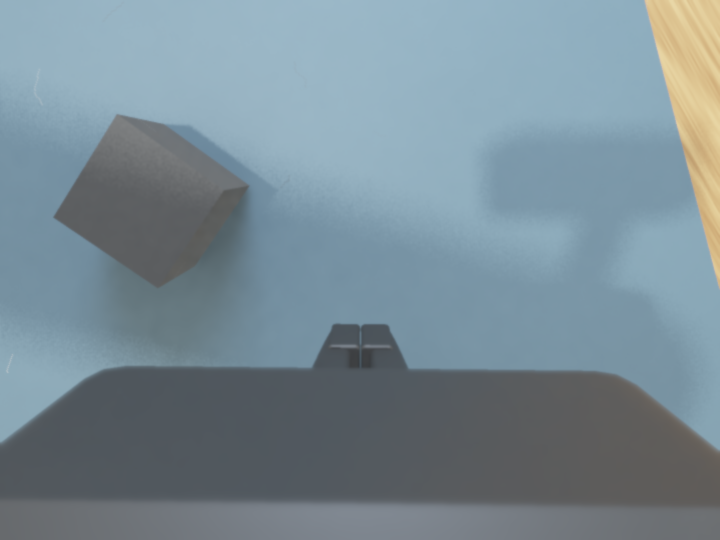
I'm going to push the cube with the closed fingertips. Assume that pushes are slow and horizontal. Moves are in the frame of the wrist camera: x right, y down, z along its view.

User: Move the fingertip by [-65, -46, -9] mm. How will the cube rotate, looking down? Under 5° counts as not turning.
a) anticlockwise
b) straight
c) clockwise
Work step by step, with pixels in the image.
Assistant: The push goes from [360, 348] to [147, 202].
In the image, it goes mostly left.
The center of mass is at [161, 199]. Projected to the push's height, it's at [147, 202].
The push's line passes through the center of mass.
Pushing left, through the center of mass, slides it with almost no turn.
Answer: b
